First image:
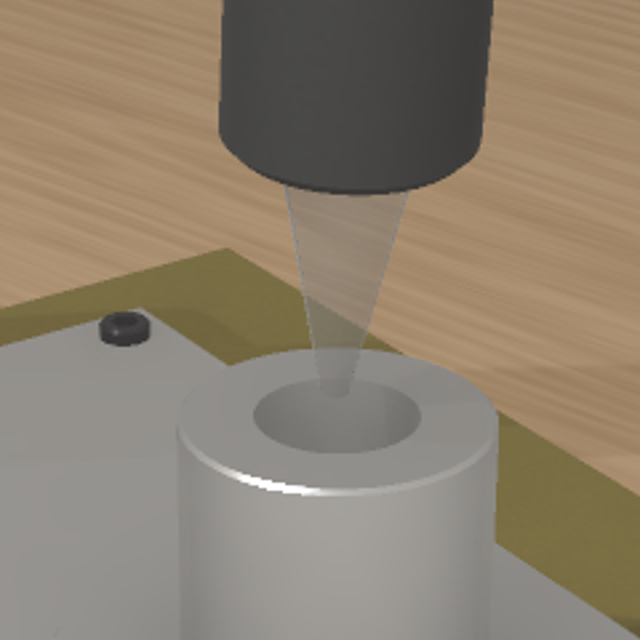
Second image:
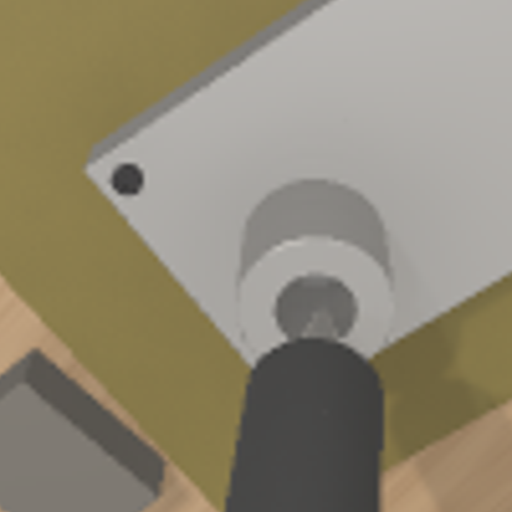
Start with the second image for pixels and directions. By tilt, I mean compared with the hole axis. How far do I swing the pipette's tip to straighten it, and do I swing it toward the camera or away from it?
2°, away from the camera
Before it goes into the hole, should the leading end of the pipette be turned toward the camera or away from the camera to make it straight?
away
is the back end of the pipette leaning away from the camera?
yes
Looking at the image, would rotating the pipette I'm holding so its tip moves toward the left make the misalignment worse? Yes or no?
No
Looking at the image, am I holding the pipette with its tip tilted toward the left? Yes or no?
No
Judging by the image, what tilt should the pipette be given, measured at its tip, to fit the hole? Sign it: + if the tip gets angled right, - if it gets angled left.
-4°
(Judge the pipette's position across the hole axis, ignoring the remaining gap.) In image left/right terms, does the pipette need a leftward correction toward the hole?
Yes
